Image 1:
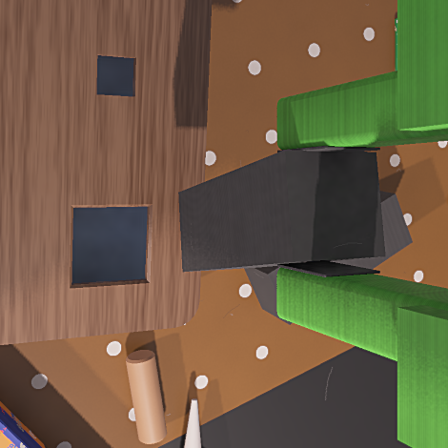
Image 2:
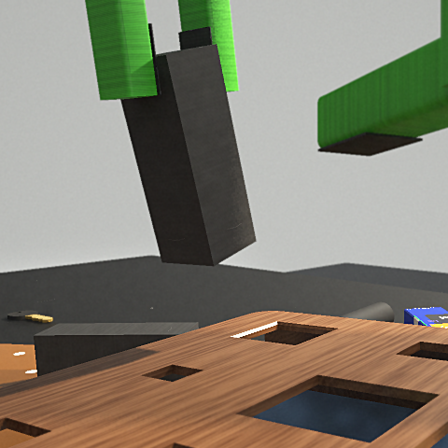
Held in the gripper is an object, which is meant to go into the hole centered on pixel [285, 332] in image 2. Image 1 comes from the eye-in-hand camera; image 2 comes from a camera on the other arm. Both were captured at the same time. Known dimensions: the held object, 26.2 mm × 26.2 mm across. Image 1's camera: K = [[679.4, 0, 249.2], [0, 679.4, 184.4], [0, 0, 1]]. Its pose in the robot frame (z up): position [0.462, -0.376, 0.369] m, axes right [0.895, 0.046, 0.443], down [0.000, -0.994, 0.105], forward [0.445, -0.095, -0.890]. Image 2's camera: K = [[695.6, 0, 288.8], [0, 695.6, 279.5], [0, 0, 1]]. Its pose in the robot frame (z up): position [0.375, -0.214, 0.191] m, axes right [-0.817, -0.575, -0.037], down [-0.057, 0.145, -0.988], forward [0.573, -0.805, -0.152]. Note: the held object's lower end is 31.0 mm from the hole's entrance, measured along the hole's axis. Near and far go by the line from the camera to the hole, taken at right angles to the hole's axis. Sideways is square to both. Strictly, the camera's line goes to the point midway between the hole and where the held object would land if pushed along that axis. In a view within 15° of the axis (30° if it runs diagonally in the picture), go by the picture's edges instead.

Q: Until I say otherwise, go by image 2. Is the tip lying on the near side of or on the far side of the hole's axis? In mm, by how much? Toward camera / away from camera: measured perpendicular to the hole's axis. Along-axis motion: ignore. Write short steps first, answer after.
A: Image 2: tip at [209, 251], hole at [285, 332]
Image 1: tip at [217, 230], hole at [111, 245]
Let g be the gap along the axis, d the offset away from image 2's camera, and s the offset to the right in image 2
s ≈ -27.5 mm
In image 2 it looks 32.1 mm out along the axis: 0.97 g + 0.23 d + 0.01 s = 32.1
In image 1 it looks 25.5 mm out along the axis: 0.32 g + 0.92 d - 0.24 s = 25.5
Solving: g = 31.1 mm, d = 9.7 mm
Final answer: Far side, 9.7 mm
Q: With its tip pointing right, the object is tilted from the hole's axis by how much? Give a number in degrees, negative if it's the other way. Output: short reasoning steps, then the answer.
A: Tip at [209, 251]
50 mm back along its center line: [180, 121]
If it were straight, that would be at [202, 118]
The difference has a component of 20.6 px left
At about 2.74 px/mm, that's 20.6 / 2.74 = 7.5 mm
Its back end leans asin(7.5 / 50) = 9° that way, so its tip points right
Final answer: 9
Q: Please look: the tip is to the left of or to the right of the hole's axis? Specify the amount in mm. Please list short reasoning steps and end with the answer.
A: Tip at [209, 251], hole at [285, 332]
Gap along the axis ≈ 31.0 mm
Pushed straight in, it lands at [214, 330]
Its miss has a component of 71.3 px left
Scale that way ≈ 2.6 px/mm
Offset = 71.3 / 2.6 = 27.4 mm
Final answer: Left, 27.4 mm
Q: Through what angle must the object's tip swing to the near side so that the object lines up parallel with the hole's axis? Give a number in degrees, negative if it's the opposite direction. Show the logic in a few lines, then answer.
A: If it were straight, the object would be seen about 84° from end-on
It's seen about 73° from end-on
Its back end leans 84 - 73 = 11° to the near side, so its tip points to the far side
Final answer: 11
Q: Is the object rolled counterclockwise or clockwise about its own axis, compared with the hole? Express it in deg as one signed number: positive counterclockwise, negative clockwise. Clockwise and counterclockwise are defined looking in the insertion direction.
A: 0
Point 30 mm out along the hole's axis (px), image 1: [136, 262]
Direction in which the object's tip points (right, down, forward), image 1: [-0.43, 0.15, 0.89]
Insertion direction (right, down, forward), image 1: [-0.44, -0.11, 0.89]
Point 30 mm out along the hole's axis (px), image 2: [282, 254]
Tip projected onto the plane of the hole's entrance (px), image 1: [184, 217]
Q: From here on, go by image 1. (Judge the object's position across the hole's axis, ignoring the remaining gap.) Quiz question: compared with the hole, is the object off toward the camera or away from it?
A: Away from it
